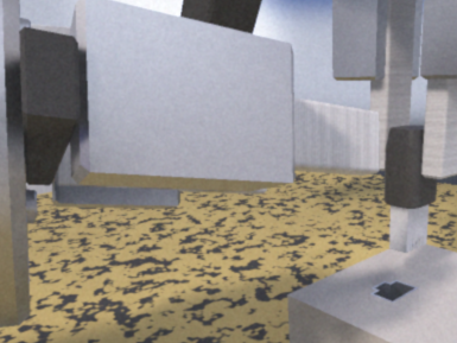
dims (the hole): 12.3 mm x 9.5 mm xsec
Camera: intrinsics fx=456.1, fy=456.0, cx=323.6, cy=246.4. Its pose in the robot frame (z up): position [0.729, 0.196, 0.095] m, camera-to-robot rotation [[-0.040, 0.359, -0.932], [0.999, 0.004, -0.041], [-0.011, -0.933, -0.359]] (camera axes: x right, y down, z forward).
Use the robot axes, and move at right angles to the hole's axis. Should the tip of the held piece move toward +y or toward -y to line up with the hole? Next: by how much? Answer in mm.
5.3 mm -y
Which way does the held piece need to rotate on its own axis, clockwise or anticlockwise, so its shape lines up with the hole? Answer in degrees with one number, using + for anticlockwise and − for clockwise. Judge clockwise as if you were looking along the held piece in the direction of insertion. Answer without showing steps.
1
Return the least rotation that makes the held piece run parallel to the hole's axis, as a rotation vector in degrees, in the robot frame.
[-1, 1, 0]
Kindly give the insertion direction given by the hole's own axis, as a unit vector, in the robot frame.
[0.00, 0.00, -1.00]
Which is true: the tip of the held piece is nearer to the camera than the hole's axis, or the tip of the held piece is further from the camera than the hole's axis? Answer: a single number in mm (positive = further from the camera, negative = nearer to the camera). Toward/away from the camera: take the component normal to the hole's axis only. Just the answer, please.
13.2
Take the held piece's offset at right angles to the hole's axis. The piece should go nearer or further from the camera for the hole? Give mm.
Nearer, 13.2 mm.
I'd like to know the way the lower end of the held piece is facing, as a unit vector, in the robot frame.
[0.01, 0.01, -1.00]
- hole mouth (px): (394, 290)
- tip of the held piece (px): (408, 246)
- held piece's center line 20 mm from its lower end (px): (410, 186)
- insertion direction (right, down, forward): [0.01, 0.93, 0.36]
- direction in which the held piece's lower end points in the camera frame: [0.03, 0.94, 0.35]
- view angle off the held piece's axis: 70°
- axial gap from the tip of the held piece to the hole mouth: 10.1 mm
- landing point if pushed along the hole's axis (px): (406, 274)
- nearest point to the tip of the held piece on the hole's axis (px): (396, 261)
